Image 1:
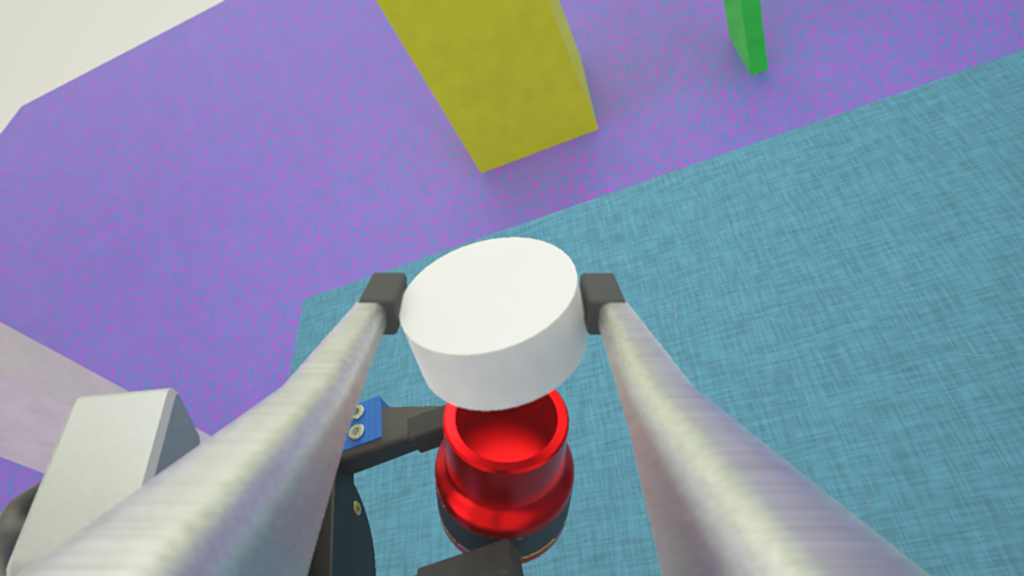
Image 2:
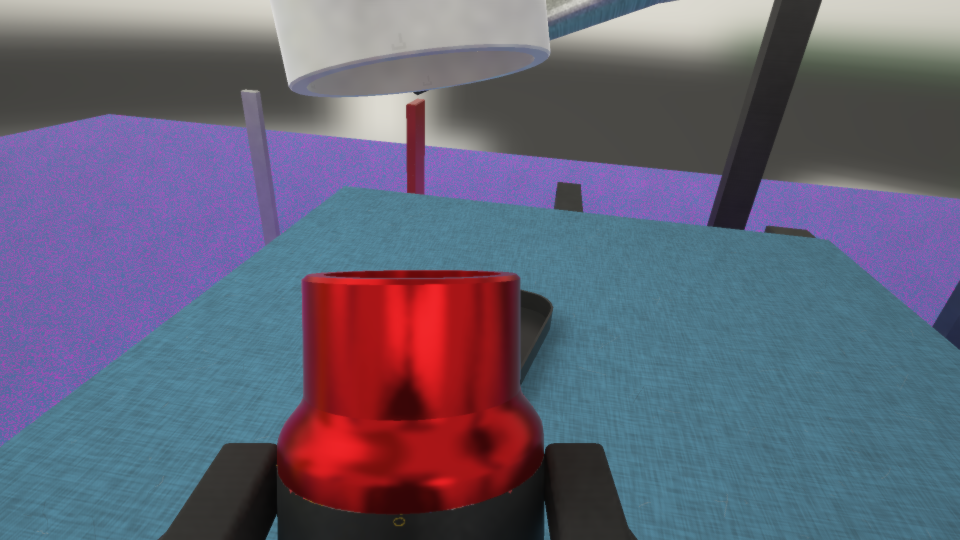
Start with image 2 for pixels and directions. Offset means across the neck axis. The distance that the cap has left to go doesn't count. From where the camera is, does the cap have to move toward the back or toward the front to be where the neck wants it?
back

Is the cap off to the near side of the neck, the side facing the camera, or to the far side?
near

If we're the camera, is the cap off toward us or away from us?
toward us

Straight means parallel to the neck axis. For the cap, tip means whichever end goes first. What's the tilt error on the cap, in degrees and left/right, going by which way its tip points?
9° right

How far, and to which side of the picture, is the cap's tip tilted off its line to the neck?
9° to the right

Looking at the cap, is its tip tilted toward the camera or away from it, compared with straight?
away

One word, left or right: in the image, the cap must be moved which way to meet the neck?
left

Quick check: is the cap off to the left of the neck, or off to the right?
It's off to the right.

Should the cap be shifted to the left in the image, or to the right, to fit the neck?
It should be shifted to the left.
